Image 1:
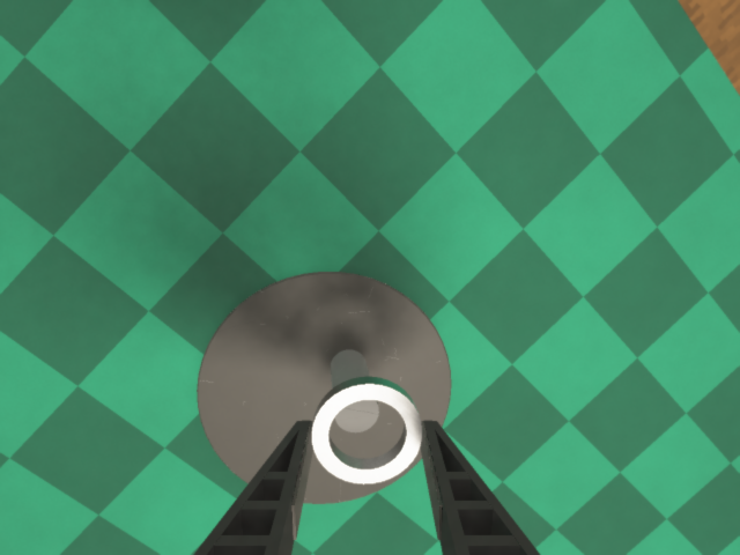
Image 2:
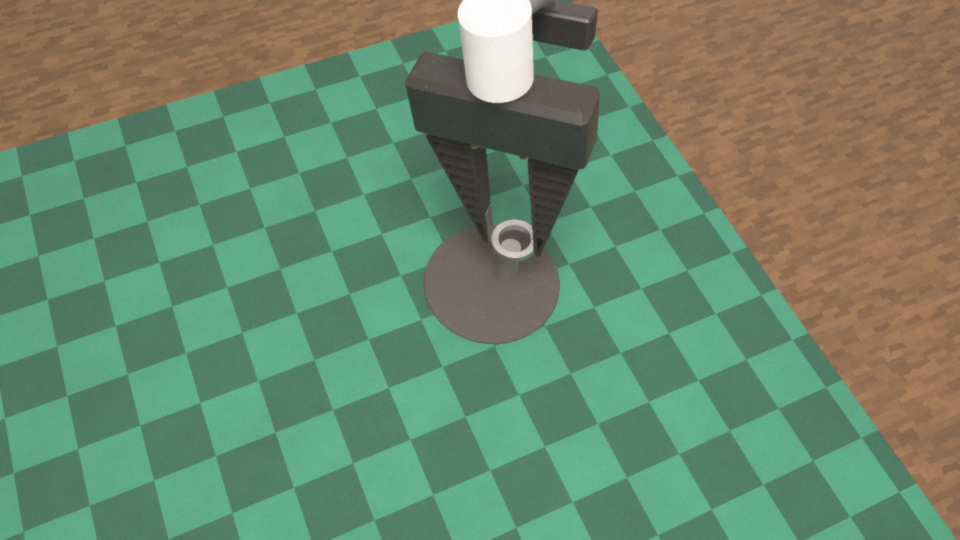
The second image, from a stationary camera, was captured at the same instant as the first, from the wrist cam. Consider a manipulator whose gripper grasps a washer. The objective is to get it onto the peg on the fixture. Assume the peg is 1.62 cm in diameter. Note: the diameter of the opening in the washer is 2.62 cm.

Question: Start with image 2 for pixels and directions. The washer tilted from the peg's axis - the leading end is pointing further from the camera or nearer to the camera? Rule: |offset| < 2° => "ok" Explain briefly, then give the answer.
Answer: If it were straight, the washer would be seen about 33° from end-on
It's seen about 34° from end-on
Its rear end leans 34 - 33 = 1° further from the camera, so its leading end points nearer to the camera
=> ok
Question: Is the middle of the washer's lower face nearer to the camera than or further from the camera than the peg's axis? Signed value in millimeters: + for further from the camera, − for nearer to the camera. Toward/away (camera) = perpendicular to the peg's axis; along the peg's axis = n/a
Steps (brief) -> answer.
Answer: Image 2: leading end at (514, 242), peg at (510, 247)
Image 1: leading end at (366, 425), peg at (356, 412)
Let g be the gap along the axis, d the offset away from image 2's camera, and s the offset to the right in image 2
s ≈ 2.4 mm
In image 2 it looks 3.8 mm out along the axis: 0.54 g + 0.84 d = 3.8
In image 1 it looks 4.7 mm out along the axis: 0.51 g - 0.86 d - 0.07 s = 4.7
Solving: g = 8.2 mm, d = -0.8 mm
=> -0.8
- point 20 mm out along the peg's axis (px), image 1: (362, 445)
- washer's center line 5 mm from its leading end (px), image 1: (367, 433)
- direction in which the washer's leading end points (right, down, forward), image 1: [-0.07, -0.22, 0.97]
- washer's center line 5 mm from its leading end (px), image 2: (514, 239)
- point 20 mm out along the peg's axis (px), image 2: (512, 233)
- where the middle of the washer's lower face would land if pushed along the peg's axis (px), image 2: (513, 248)
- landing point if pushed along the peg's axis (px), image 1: (363, 412)
